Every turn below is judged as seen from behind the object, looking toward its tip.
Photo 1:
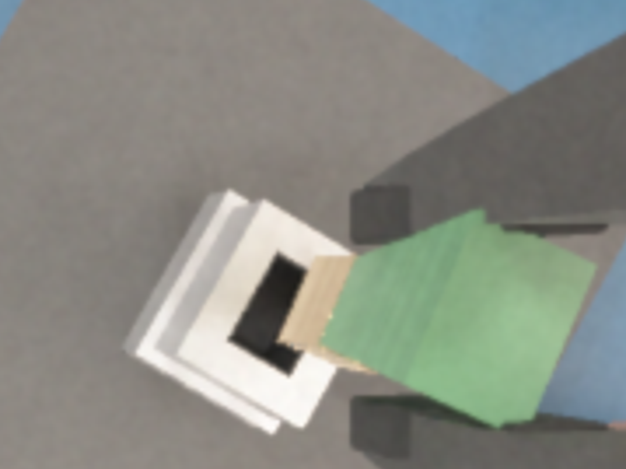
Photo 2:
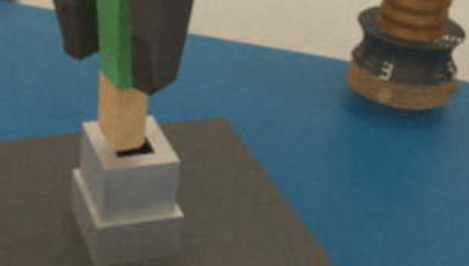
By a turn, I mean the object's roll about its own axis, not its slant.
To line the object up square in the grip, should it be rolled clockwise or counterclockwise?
Counterclockwise

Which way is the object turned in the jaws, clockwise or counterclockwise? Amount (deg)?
Clockwise, 24.1°
